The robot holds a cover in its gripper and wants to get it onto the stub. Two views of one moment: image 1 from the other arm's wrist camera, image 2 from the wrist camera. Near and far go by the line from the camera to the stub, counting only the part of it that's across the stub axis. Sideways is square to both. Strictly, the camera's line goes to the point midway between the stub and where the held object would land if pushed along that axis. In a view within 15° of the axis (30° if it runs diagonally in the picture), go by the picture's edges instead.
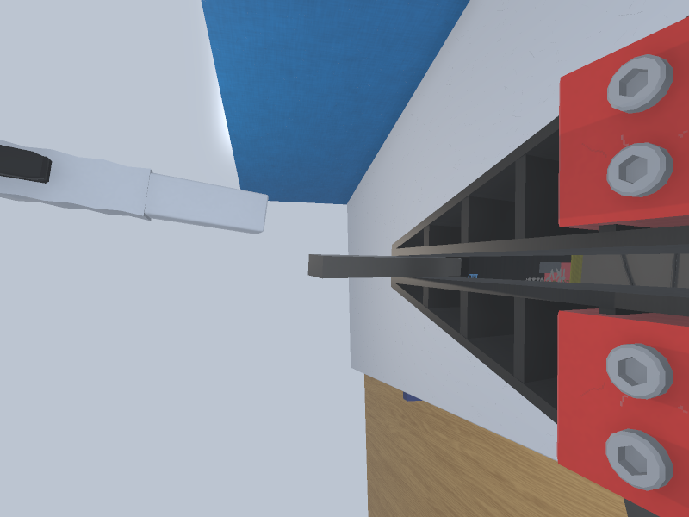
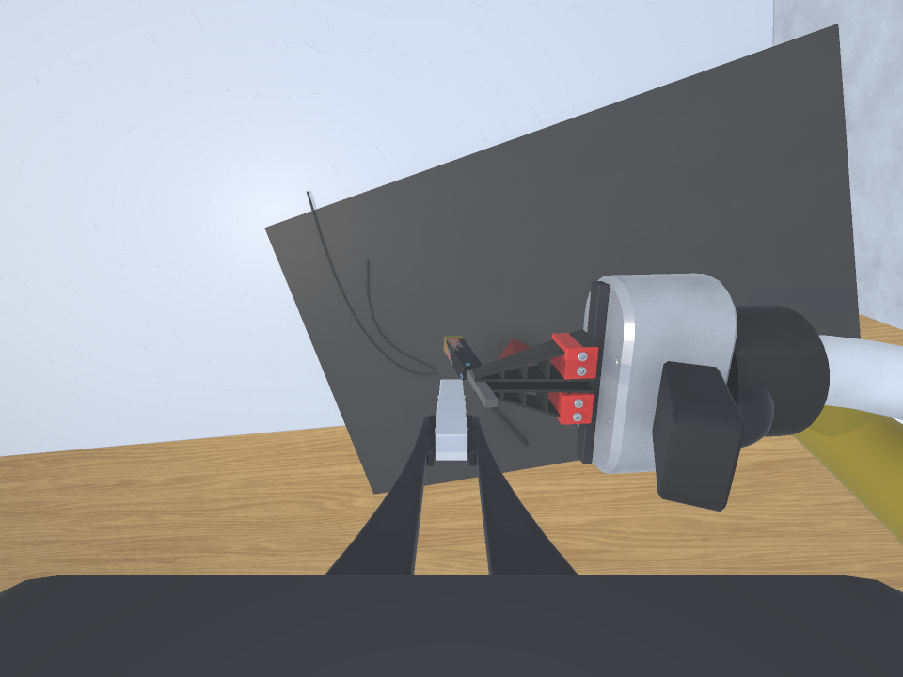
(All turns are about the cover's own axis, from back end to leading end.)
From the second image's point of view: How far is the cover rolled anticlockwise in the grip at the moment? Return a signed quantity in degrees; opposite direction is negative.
0
